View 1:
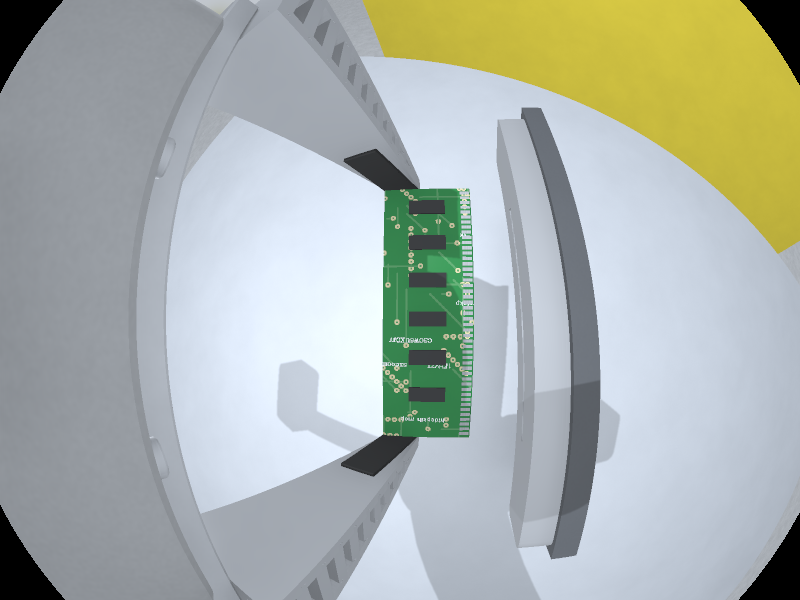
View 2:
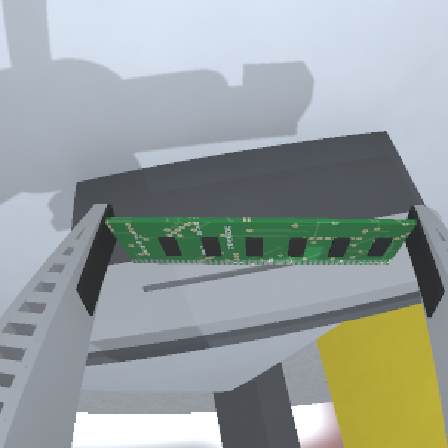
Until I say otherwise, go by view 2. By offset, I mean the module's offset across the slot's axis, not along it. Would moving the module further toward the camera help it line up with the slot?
No
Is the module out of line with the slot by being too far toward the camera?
Yes
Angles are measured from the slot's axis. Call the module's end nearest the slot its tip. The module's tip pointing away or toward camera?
away
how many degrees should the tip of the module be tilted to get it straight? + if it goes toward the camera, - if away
+7°
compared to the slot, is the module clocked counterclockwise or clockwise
clockwise
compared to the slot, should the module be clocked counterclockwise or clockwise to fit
counterclockwise
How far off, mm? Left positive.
-2 mm
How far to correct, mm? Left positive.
2 mm
